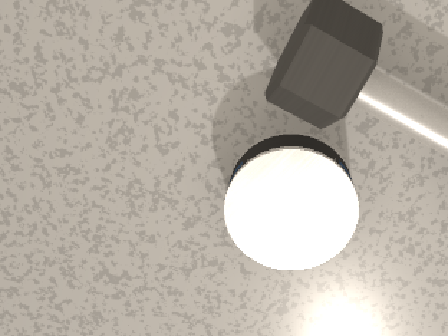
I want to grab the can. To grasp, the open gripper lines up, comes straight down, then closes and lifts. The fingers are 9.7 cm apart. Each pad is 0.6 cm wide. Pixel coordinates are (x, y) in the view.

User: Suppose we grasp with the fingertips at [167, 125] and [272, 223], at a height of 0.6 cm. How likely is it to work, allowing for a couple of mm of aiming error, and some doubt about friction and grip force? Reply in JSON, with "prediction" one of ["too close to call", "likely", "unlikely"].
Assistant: {"prediction": "unlikely"}
